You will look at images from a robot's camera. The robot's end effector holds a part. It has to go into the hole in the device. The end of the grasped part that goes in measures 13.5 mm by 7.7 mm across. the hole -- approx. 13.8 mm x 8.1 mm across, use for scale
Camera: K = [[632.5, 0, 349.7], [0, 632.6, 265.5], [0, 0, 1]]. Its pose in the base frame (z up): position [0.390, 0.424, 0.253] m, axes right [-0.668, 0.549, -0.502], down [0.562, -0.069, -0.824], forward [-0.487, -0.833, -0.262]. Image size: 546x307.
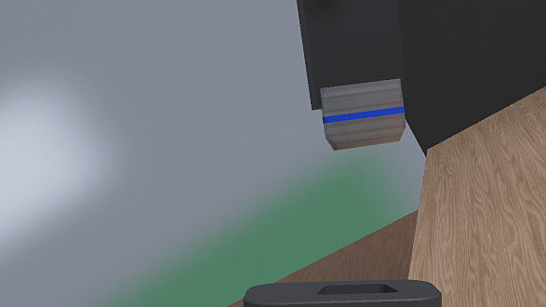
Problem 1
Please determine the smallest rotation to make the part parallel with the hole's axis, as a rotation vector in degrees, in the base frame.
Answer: [-1, -7, 1]
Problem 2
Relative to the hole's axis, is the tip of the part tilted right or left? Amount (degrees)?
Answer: 6° right
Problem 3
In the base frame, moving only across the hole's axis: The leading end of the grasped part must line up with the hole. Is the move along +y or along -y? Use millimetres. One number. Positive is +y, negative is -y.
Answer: -1
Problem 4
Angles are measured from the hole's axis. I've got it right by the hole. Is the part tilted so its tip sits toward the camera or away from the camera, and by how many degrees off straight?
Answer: Tip away from the camera, 4°
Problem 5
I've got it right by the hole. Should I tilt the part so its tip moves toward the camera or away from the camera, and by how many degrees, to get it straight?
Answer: Tip toward the camera, 4°
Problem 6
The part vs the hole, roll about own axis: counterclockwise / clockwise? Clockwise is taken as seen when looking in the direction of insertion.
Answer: Counterclockwise
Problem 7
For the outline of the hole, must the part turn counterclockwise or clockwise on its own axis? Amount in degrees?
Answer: 7° clockwise
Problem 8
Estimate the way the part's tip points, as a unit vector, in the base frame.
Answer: [0.35, -0.18, -0.92]
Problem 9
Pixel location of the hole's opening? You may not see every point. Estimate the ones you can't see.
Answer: [356, 288]
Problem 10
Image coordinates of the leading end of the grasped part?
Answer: [363, 145]
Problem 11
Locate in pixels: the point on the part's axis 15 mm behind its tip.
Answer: [352, 52]
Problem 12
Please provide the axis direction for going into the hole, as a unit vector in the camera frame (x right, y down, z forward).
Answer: [0.02, 0.99, 0.16]
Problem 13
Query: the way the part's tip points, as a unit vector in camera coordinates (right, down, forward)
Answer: [0.13, 0.97, 0.23]
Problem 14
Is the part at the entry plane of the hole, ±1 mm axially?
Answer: No
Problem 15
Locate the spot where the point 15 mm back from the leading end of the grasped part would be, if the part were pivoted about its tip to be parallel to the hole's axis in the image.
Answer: [362, 52]
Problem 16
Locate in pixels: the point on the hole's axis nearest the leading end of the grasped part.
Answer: [354, 145]
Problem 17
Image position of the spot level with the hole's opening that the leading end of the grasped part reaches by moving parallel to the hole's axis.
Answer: [365, 288]
